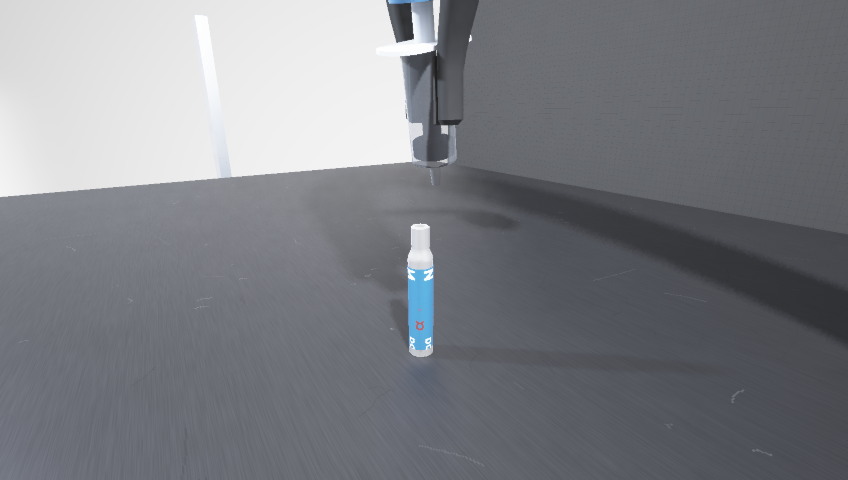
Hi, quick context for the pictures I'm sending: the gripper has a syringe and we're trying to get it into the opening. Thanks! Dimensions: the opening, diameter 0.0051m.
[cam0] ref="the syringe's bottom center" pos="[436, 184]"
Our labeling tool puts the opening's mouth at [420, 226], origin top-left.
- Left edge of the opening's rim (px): [414, 226]
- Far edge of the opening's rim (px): [420, 224]
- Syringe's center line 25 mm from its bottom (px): [432, 129]
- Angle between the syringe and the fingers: 15 deg
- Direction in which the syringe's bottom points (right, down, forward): [0.09, 0.83, 0.55]
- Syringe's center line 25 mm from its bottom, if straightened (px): [436, 126]
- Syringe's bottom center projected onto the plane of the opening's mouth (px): [436, 224]

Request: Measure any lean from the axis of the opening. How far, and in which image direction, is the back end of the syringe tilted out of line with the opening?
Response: 5° to the left

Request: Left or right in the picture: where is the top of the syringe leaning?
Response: Left

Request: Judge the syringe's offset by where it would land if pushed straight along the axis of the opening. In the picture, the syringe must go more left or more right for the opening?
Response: More left

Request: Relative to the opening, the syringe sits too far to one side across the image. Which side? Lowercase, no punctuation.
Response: right

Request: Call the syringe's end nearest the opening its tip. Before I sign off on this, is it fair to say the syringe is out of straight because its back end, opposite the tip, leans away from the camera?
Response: No
